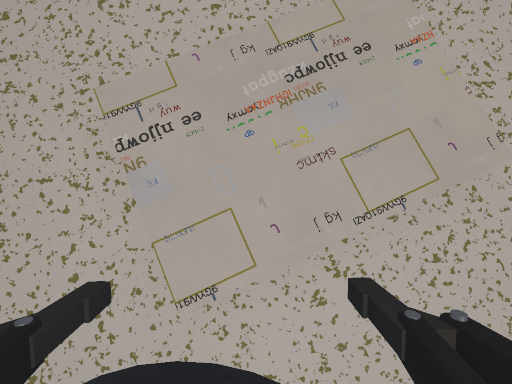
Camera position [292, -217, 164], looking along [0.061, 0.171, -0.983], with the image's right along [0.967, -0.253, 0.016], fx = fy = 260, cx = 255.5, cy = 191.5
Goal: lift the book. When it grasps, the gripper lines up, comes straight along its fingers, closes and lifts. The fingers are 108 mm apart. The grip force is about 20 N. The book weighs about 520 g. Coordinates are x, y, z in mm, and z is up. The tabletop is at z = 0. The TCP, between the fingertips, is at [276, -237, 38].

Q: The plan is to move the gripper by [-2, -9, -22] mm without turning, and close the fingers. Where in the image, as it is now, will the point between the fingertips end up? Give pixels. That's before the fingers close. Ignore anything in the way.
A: [234, 300]

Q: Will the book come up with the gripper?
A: No

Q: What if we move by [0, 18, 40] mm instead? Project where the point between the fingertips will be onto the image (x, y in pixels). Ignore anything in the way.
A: [206, 254]

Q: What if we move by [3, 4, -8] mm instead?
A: [235, 275]

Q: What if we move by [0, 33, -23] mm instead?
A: [220, 222]
